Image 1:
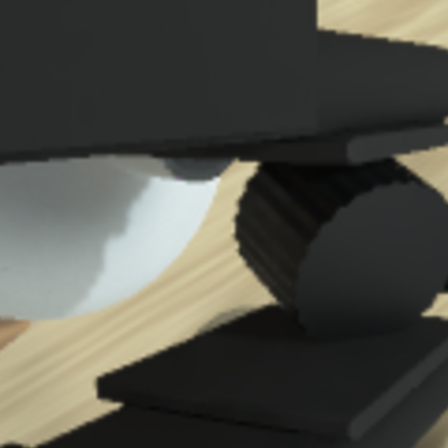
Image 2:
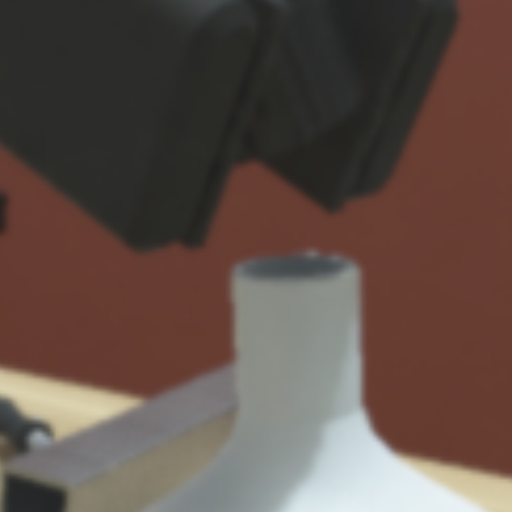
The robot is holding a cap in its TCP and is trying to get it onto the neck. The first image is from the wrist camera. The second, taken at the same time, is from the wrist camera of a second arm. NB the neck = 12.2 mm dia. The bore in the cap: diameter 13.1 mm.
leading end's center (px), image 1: [314, 208]
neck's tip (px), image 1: [200, 126]
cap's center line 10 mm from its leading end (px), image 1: [366, 256]
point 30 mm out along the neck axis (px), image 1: [390, 138]
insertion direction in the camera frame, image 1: [-0.67, 0.04, 0.74]
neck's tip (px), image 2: [295, 266]
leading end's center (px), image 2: [271, 122]
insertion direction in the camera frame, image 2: [0.03, 0.96, 0.28]
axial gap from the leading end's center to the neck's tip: 14.9 mm
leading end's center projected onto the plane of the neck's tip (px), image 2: [277, 286]
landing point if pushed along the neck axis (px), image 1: [230, 195]
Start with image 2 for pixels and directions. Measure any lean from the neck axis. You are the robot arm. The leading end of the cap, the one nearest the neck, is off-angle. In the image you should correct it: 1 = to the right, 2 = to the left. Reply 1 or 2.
2
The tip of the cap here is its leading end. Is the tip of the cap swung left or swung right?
It's swung right.
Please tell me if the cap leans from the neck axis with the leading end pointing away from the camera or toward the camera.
away
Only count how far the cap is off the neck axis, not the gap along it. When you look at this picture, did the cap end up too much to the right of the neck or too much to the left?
left
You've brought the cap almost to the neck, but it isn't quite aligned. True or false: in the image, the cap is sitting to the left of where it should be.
True
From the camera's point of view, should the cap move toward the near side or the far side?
Toward the far side.
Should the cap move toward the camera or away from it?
away
